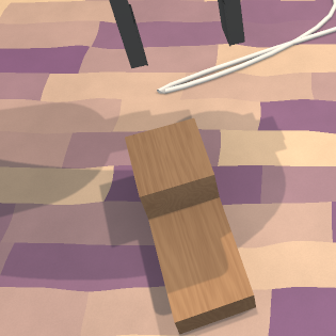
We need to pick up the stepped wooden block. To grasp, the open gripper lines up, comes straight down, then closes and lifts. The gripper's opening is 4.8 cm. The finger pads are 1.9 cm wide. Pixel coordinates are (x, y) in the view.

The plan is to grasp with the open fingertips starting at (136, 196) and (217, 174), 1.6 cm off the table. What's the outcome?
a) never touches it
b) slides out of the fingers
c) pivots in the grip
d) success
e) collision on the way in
d
